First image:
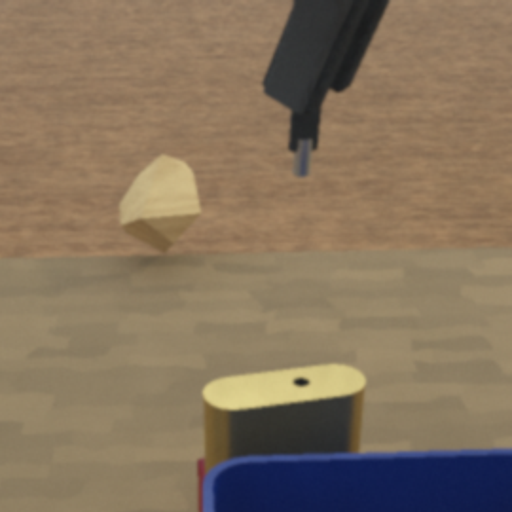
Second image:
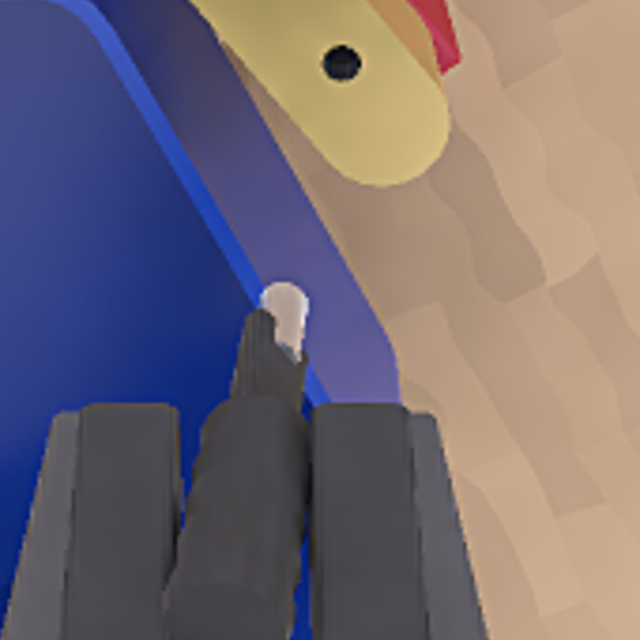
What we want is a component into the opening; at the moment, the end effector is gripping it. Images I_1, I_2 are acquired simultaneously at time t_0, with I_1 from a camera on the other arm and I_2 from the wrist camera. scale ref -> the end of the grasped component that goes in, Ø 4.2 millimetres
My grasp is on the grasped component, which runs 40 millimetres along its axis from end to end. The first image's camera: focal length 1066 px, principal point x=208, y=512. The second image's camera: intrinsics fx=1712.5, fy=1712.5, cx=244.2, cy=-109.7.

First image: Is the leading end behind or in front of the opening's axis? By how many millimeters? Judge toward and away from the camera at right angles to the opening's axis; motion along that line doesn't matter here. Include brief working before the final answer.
The first image: leading end at x=301, y=173, opening at x=301, y=382
The second image: leading end at x=283, y=301, opening at x=341, y=63
Let g be the gap along the axis, d the offset away from the first image's camera, and s the offset to the right in the first image
s ≈ -2.2 mm
In the first image it looks 48.4 mm out along the axis: 0.86 g + 0.51 d = 48.4
In the second image it looks -6.8 mm across the axis (right is positive): 0.96 d + 0.28 s = -6.8
Solving: g = 60.1 mm, d = -6.4 mm
Final answer: in front, 6.4 mm
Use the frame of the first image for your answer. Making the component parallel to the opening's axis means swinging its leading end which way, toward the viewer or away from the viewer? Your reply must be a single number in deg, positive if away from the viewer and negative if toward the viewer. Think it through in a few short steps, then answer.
If it were straight, the component would be seen about 70° from end-on
It's seen about 63° from end-on
Its tail end leans 70 - 63 = 7° toward the viewer, so its leading end points away from the viewer
Final answer: -7
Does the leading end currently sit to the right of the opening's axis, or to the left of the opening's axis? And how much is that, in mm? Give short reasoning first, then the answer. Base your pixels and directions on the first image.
Leading end at x=301, y=173, opening at x=301, y=382
Gap along the axis ≈ 60.2 mm
Pushed straight in, it lands at x=292, y=394
Its miss has a component of 8.0 px to the left
Scale that way ≈ 3.7 px/mm
Offset = 8.0 / 3.7 = 2.2 mm
Final answer: left, 2.2 mm
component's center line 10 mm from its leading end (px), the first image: x=304, y=132
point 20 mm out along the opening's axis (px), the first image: x=304, y=316
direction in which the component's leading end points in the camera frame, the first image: [-0.01, 0.71, 0.70]
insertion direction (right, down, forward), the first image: [0.02, 0.79, 0.61]
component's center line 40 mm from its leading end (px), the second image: x=225, y=629
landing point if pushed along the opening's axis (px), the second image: x=286, y=66
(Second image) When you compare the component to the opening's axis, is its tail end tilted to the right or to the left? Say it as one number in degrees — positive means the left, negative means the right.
6
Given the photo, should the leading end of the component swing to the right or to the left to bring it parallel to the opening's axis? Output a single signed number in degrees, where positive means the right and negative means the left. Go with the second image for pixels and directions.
-6
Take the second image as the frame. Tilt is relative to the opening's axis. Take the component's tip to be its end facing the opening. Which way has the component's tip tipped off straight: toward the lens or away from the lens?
Toward the lens, by 4°.
